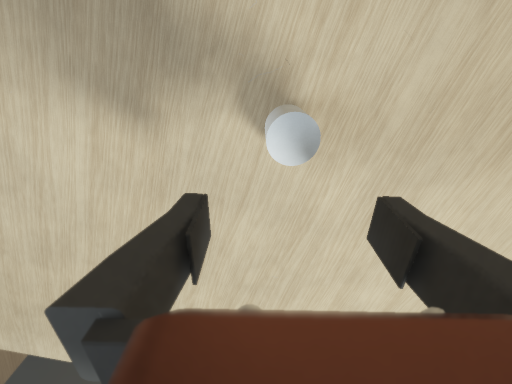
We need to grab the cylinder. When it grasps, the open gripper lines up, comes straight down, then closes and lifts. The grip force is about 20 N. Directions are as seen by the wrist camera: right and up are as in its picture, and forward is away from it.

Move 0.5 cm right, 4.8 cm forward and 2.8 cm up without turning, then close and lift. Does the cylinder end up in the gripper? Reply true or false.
false

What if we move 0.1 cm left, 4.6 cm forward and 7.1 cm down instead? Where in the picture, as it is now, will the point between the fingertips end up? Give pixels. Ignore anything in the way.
(279, 315)

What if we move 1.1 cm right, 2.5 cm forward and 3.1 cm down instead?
(302, 265)

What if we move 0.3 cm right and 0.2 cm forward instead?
(294, 216)

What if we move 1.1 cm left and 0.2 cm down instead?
(266, 221)
